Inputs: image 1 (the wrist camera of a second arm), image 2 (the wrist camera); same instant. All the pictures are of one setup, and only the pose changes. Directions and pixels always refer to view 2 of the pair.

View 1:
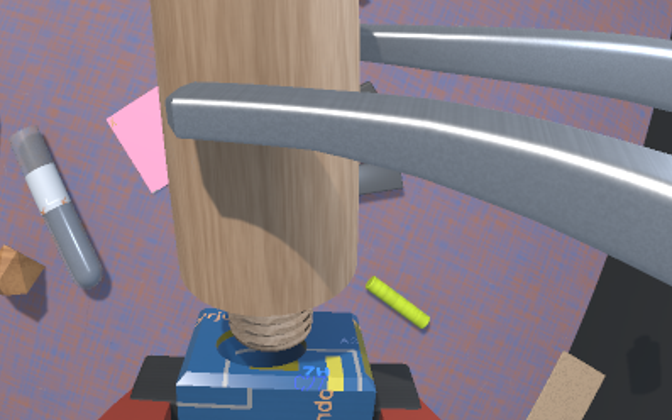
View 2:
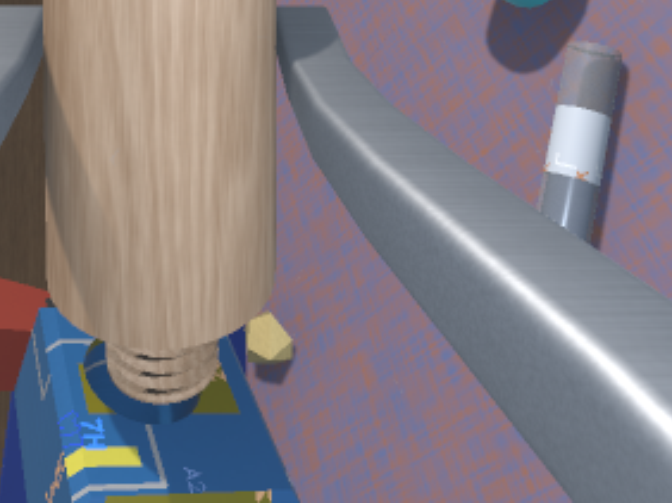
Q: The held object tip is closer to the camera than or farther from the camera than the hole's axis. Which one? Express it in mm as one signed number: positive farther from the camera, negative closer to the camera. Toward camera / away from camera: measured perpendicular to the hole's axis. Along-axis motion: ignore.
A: -1
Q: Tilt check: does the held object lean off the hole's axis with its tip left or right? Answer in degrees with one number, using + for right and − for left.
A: 16
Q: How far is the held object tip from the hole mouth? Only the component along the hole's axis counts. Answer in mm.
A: 4 mm

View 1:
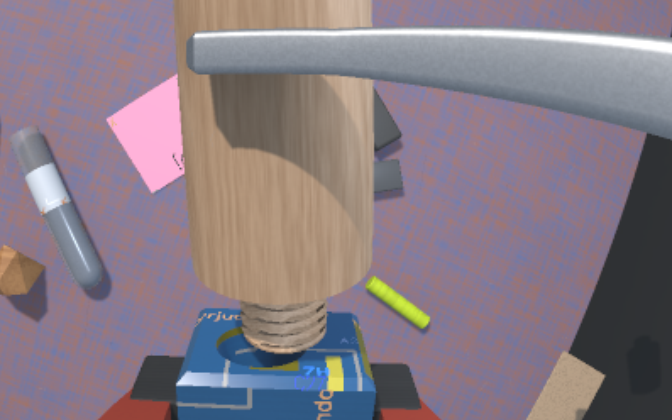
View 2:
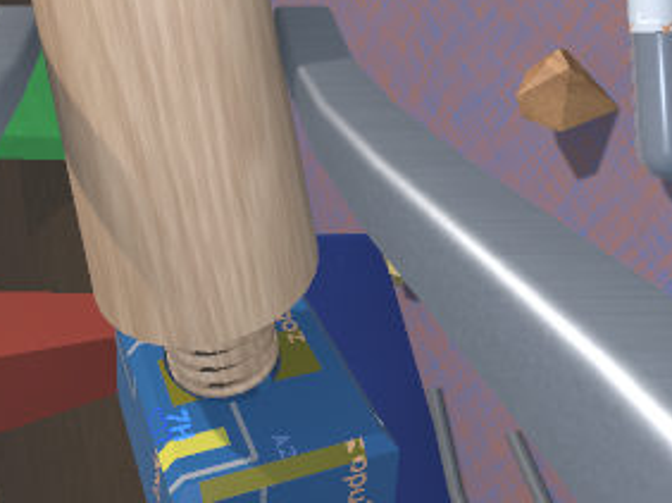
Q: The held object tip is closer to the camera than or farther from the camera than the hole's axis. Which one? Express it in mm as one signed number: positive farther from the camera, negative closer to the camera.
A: -4
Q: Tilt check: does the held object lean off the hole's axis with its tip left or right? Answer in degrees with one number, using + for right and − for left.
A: 10
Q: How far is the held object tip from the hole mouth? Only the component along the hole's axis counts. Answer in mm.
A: 4 mm

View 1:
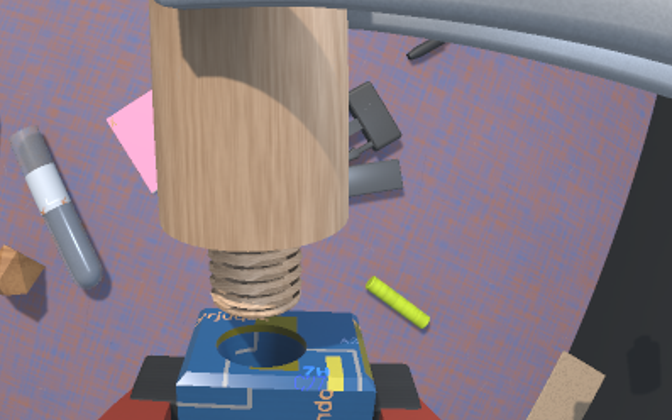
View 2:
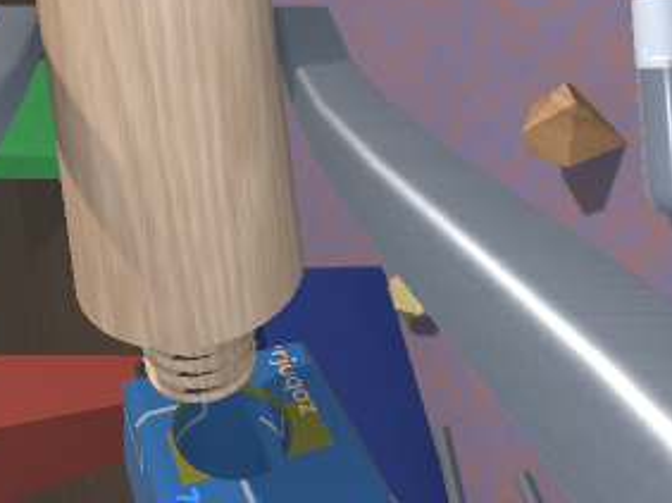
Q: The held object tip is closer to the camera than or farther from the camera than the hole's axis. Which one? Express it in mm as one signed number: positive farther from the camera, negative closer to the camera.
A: -1
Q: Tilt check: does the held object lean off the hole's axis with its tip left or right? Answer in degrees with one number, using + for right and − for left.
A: 6
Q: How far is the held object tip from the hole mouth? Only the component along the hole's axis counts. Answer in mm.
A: 12 mm

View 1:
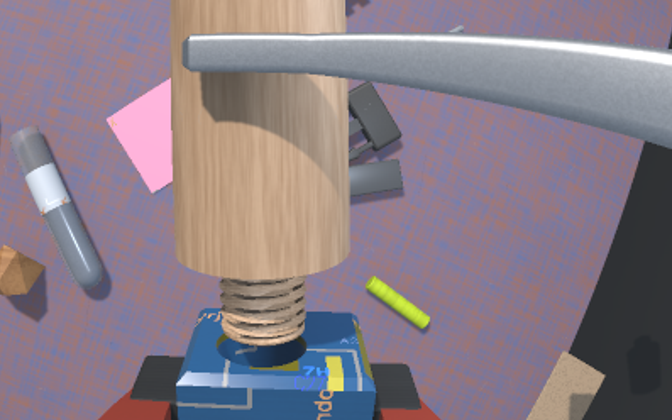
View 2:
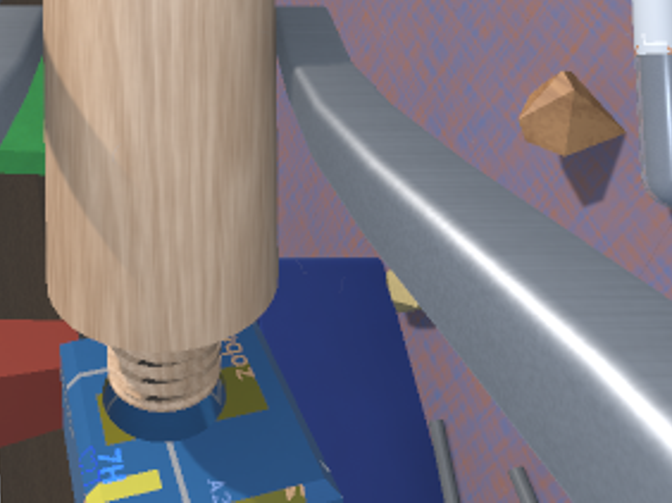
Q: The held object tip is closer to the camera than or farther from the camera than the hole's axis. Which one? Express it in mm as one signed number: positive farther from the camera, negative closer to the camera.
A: 0
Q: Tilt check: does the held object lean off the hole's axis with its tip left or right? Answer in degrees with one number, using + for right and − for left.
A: 0
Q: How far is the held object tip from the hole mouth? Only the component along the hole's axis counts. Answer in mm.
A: 4 mm

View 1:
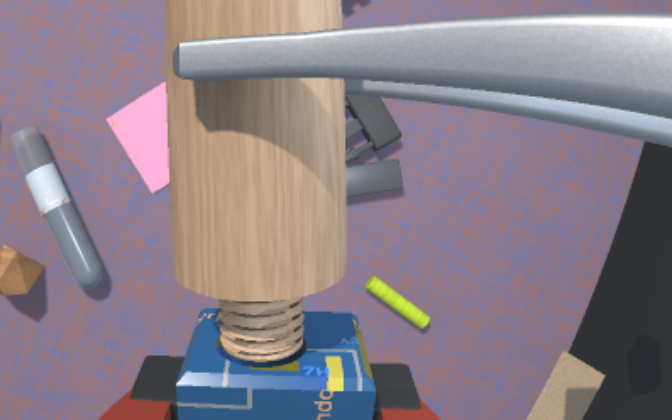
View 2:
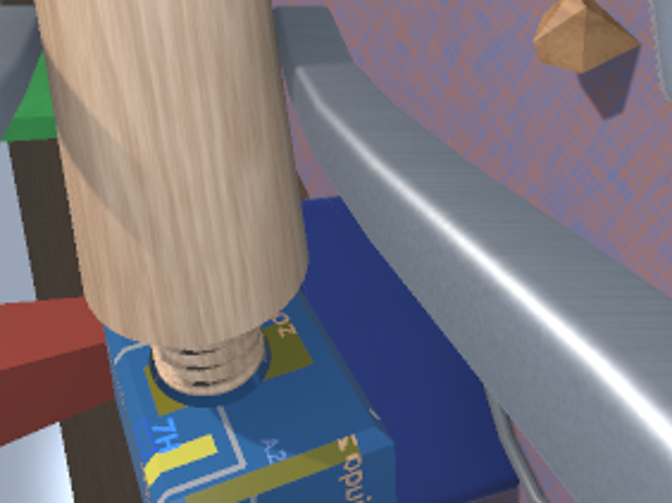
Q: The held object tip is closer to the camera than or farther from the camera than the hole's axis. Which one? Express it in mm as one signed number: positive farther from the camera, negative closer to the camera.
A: 0
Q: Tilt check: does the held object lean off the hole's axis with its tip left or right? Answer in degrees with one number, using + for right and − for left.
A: 2
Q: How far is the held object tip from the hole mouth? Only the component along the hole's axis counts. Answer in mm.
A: 1 mm
